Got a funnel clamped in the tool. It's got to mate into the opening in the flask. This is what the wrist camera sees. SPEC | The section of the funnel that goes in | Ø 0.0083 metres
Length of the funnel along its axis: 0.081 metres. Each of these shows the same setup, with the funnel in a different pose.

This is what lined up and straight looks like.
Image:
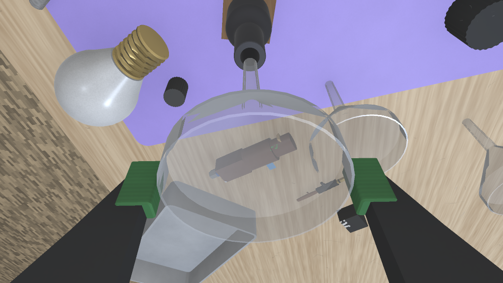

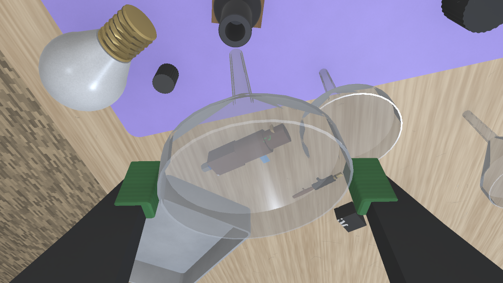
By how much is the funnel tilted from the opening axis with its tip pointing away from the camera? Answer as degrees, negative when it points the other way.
-5
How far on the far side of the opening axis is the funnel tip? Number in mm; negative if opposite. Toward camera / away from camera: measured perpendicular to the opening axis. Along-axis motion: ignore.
7.3
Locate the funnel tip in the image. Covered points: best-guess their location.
(236, 54)
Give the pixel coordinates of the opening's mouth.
(235, 31)
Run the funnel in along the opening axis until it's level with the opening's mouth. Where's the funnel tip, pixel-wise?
(236, 46)
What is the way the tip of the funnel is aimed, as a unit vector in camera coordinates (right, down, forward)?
[-0.10, -0.71, 0.70]

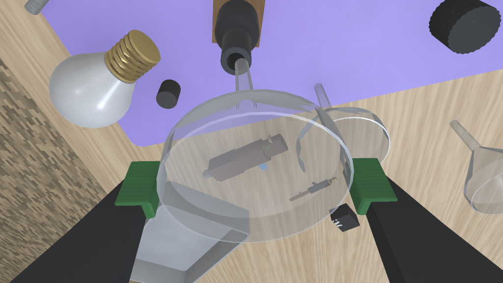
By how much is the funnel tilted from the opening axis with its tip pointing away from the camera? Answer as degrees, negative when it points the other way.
0
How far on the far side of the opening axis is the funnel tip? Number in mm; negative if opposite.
-4.5
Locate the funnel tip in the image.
(241, 64)
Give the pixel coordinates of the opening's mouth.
(236, 61)
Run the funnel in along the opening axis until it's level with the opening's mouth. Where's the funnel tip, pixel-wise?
(241, 53)
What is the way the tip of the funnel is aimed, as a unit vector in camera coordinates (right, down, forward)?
[-0.07, -0.65, 0.75]

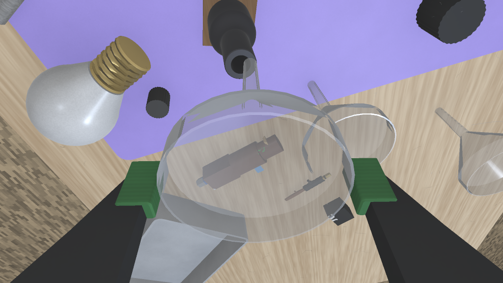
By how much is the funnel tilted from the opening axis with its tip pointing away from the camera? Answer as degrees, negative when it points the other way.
2
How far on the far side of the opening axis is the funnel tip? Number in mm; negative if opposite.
-0.6
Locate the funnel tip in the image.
(250, 64)
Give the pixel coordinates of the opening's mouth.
(240, 64)
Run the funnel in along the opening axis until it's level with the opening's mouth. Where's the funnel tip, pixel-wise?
(249, 60)
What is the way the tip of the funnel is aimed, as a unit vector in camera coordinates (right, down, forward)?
[-0.01, -0.66, 0.75]

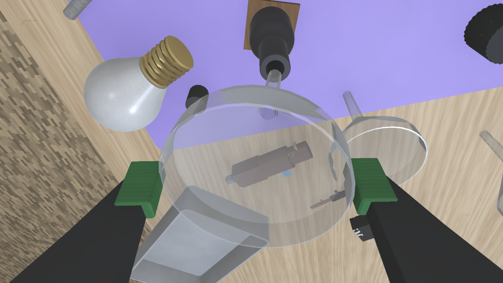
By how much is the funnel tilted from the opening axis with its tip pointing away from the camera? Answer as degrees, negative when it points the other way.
5
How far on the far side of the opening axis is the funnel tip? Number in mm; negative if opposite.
-1.5
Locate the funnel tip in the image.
(274, 75)
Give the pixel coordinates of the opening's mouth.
(275, 69)
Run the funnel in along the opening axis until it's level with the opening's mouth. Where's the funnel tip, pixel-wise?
(273, 66)
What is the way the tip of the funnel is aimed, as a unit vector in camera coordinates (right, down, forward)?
[0.15, -0.59, 0.80]

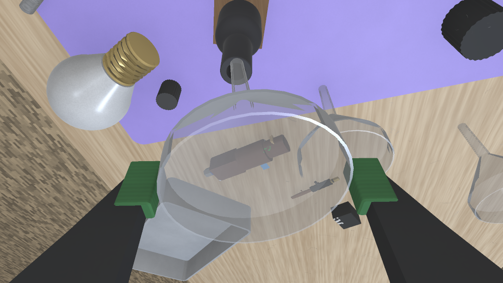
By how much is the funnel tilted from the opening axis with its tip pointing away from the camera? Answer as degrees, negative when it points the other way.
4
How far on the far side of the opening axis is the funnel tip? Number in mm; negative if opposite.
-6.0
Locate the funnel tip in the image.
(236, 64)
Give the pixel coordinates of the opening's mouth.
(236, 71)
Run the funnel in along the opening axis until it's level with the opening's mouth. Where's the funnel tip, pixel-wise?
(237, 61)
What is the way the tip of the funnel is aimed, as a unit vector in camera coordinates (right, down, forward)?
[-0.10, -0.65, 0.75]

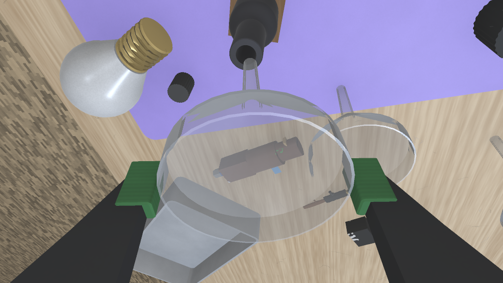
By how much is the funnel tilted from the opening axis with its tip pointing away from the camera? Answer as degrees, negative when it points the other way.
1
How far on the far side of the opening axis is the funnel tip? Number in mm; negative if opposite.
3.7
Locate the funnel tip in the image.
(250, 64)
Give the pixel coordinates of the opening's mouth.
(246, 55)
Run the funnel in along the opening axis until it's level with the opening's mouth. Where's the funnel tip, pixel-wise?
(250, 63)
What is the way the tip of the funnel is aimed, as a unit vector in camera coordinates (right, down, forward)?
[-0.01, -0.66, 0.75]

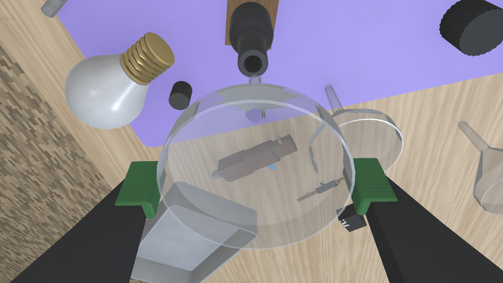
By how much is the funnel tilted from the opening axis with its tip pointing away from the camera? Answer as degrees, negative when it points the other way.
7
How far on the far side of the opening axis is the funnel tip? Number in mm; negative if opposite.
2.5
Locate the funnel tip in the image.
(255, 80)
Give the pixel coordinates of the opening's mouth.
(253, 64)
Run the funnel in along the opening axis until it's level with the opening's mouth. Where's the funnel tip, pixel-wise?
(254, 68)
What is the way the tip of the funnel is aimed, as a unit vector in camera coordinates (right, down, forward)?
[0.02, -0.56, 0.83]
